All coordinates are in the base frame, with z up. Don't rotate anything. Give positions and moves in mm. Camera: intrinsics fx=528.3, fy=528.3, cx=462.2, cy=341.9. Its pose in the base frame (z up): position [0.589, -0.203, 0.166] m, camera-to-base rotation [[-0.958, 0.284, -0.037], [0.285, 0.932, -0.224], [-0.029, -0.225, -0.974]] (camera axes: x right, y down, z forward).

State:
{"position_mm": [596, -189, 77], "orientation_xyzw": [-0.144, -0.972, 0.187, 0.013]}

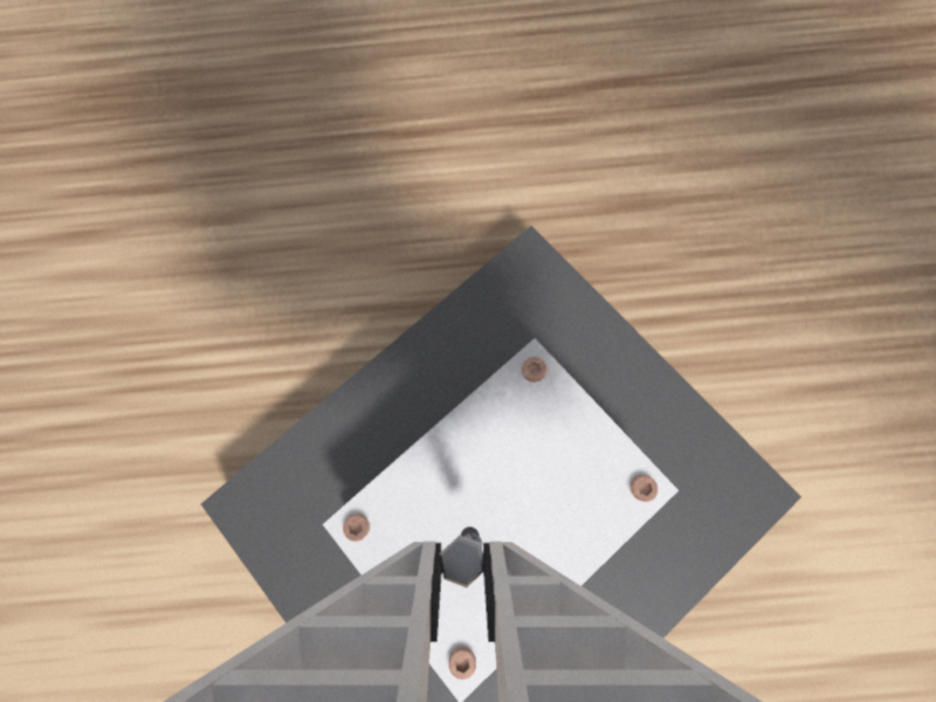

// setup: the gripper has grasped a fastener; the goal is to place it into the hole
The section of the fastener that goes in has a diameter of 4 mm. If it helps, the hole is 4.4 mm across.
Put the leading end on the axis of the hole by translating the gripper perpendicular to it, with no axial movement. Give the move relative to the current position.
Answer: [1, 0, 0]
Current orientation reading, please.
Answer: [-0.144, -0.972, 0.187, 0.013]
